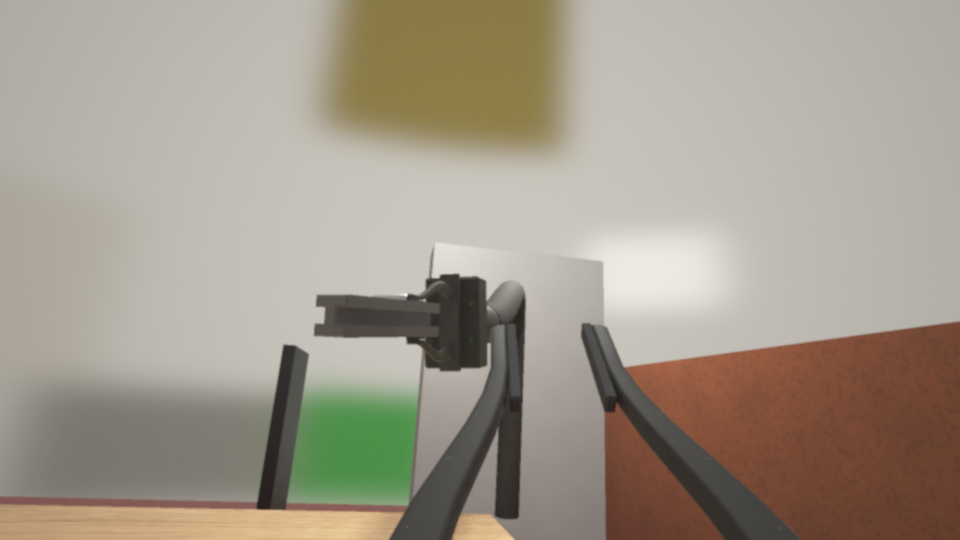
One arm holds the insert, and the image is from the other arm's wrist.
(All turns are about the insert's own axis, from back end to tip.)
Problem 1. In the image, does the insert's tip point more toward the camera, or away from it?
Toward

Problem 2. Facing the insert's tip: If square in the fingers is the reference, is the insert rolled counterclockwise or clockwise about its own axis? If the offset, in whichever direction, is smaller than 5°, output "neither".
neither
